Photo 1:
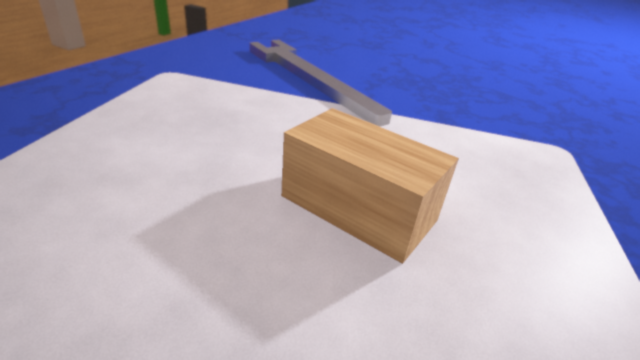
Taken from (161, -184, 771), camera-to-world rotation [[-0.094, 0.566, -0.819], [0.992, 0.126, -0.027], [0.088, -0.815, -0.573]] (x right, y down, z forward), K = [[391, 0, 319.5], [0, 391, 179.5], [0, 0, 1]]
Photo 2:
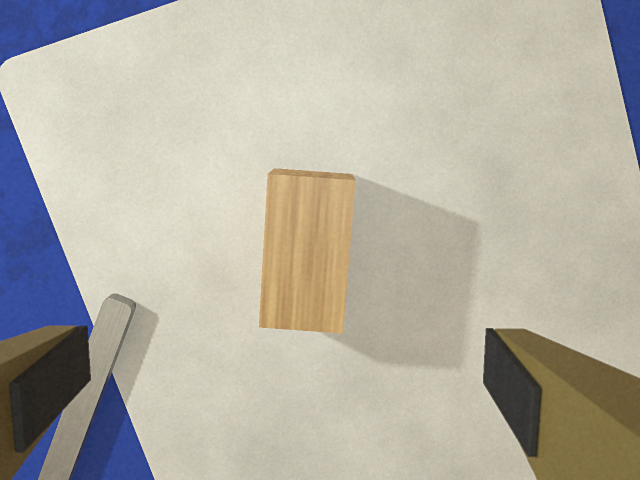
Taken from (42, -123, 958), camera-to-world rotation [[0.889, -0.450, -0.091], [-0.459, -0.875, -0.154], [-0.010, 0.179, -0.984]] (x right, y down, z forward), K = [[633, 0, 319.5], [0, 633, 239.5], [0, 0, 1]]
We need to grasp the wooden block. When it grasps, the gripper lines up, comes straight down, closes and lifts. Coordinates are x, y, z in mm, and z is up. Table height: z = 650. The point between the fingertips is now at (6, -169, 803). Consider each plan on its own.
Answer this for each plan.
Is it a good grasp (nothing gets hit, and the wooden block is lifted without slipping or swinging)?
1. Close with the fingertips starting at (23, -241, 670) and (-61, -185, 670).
No.
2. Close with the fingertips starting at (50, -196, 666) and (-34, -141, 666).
Yes.
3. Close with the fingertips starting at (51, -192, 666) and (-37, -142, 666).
Yes.
